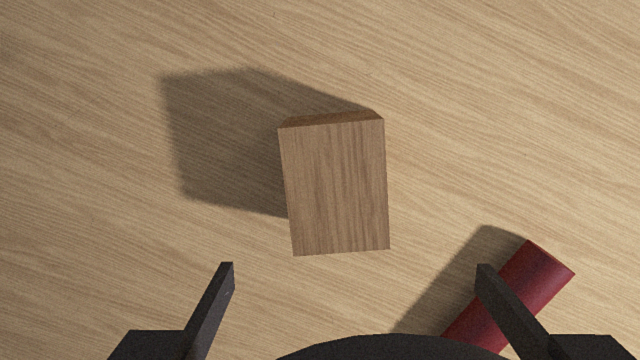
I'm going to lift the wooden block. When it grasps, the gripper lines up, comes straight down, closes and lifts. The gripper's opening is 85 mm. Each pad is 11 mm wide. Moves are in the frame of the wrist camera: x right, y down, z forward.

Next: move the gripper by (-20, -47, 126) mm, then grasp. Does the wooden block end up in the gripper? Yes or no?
No
